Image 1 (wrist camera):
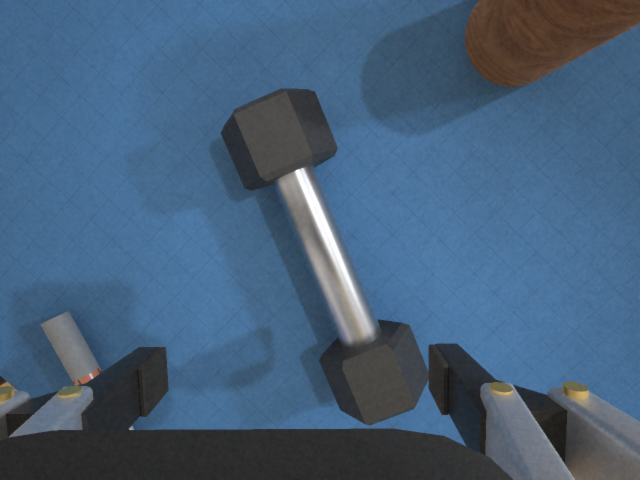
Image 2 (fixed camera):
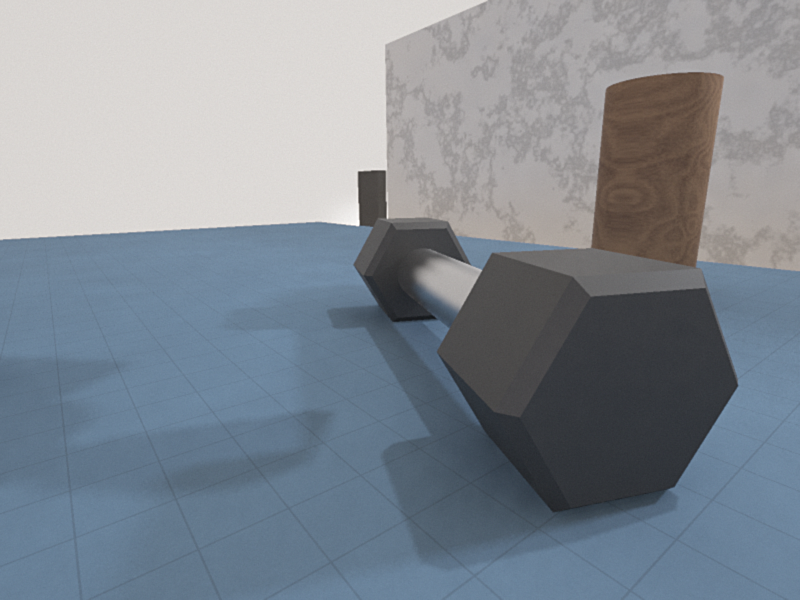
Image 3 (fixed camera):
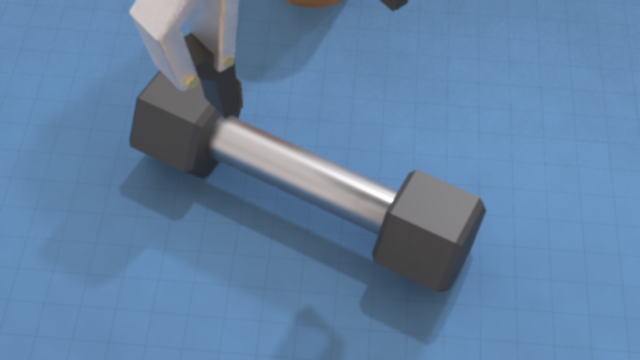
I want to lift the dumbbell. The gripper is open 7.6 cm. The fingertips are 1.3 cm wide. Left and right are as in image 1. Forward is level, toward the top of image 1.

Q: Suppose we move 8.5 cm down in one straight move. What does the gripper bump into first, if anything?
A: Nothing
